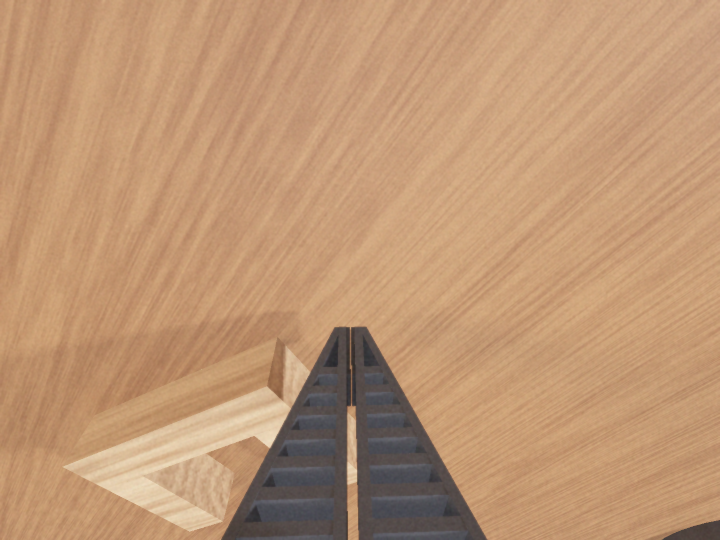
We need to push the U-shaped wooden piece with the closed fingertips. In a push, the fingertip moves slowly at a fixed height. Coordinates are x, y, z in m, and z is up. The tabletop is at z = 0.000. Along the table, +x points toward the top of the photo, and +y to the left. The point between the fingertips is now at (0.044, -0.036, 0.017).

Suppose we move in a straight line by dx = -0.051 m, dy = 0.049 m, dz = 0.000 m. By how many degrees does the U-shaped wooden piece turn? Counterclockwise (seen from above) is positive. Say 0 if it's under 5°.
0
